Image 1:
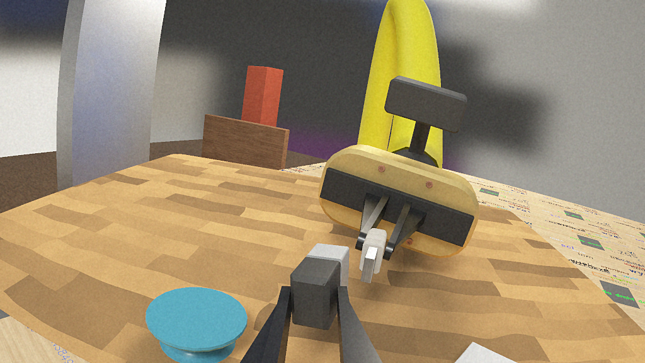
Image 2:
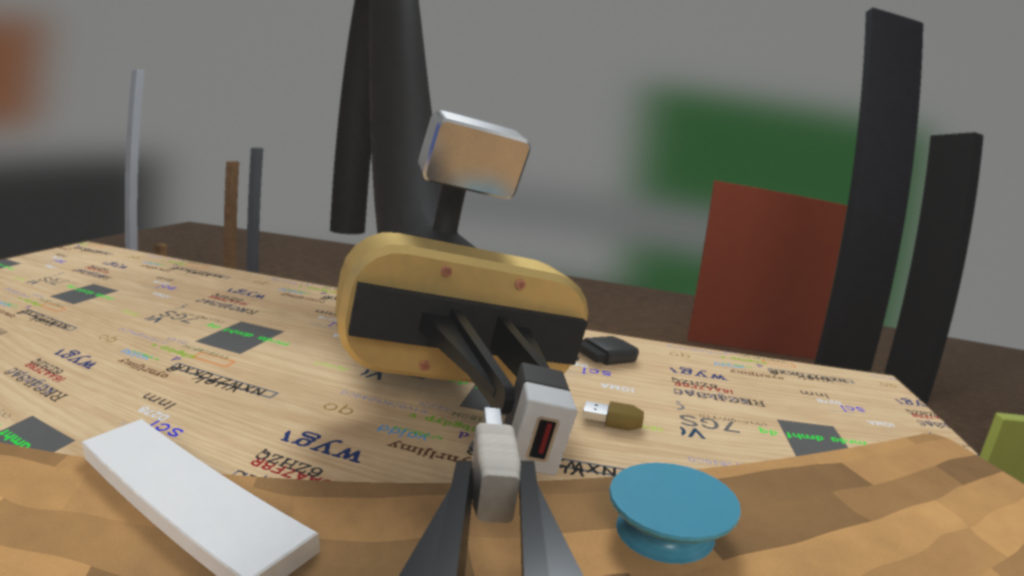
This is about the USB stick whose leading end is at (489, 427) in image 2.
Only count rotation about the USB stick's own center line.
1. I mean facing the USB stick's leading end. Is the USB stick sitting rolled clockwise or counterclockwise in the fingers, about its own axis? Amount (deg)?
Counterclockwise, 8 degrees
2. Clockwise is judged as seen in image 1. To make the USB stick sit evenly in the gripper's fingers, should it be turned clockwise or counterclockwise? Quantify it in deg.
Clockwise, 8 degrees
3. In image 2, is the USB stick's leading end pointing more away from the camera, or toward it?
Away
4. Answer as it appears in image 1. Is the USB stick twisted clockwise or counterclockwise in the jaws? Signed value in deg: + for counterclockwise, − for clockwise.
+8
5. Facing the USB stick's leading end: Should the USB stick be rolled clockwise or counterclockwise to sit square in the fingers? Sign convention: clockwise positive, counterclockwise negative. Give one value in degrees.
+8
